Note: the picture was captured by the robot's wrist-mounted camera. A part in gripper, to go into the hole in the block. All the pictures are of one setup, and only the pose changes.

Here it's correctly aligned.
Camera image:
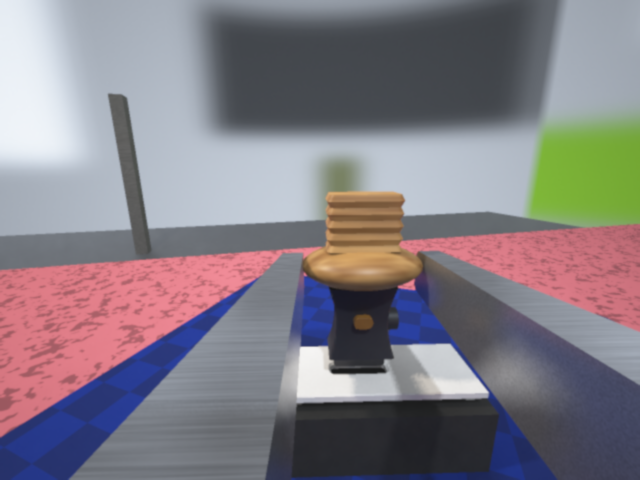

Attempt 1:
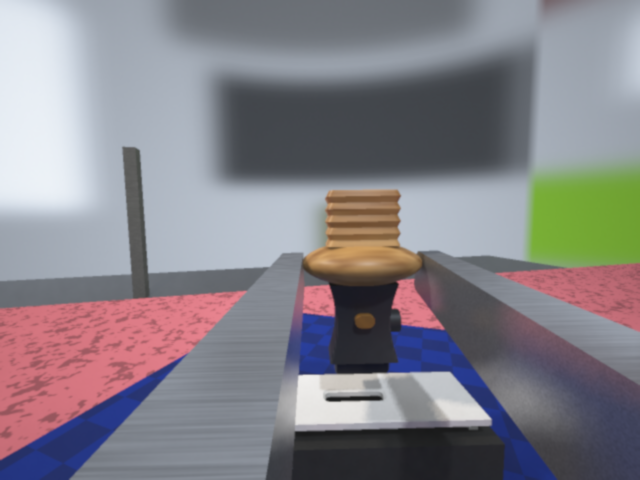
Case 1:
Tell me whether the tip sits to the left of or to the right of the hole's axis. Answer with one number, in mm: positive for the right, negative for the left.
2.5
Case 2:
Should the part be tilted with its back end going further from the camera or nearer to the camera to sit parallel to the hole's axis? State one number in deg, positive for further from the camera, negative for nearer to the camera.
0
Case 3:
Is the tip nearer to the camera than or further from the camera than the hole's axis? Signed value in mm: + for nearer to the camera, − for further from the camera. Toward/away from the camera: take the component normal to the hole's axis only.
0.5
